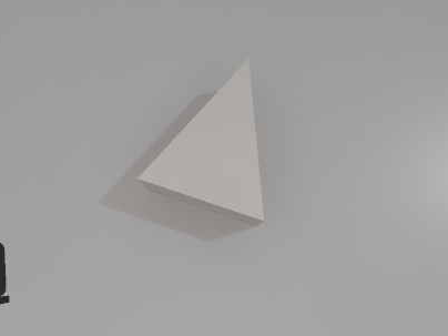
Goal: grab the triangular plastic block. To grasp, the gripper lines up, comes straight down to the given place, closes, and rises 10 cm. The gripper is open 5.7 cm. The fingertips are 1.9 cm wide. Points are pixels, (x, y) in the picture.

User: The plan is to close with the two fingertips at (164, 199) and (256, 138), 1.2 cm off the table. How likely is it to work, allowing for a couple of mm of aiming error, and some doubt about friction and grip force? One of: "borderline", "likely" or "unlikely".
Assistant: unlikely
